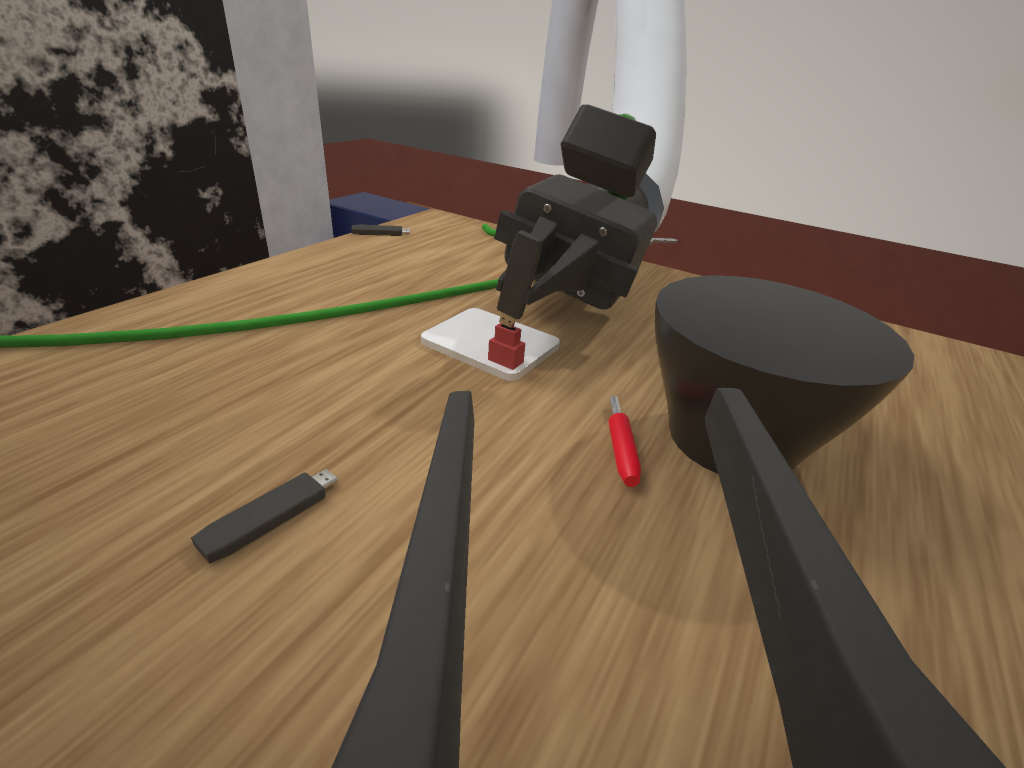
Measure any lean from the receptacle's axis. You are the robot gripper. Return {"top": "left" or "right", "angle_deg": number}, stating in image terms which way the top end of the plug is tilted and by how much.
{"top": "right", "angle_deg": 9}
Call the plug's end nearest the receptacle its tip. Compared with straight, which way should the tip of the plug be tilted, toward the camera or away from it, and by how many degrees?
Toward the camera, 6°
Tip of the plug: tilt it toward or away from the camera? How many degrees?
Toward, 6°
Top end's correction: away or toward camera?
away
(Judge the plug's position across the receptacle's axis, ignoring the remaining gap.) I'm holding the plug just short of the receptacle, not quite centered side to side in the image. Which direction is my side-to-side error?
Leftward.
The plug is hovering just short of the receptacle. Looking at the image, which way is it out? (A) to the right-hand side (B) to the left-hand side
B
